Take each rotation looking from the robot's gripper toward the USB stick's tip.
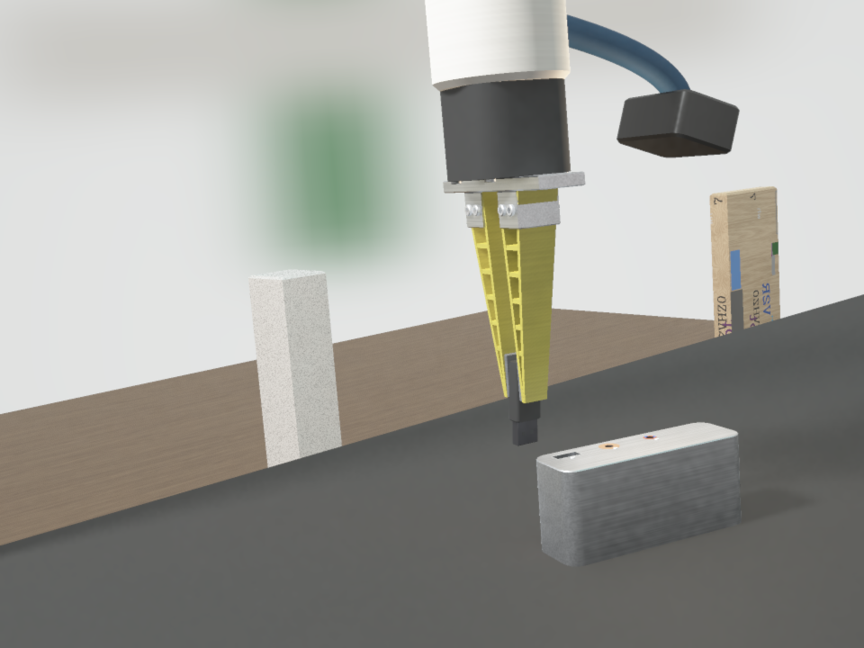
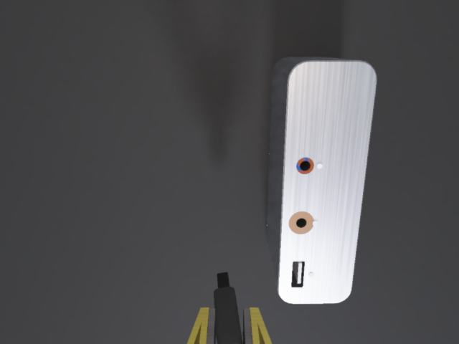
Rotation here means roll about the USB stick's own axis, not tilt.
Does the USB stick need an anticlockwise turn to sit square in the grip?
no

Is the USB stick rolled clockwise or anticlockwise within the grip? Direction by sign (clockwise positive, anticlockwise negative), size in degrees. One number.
-7
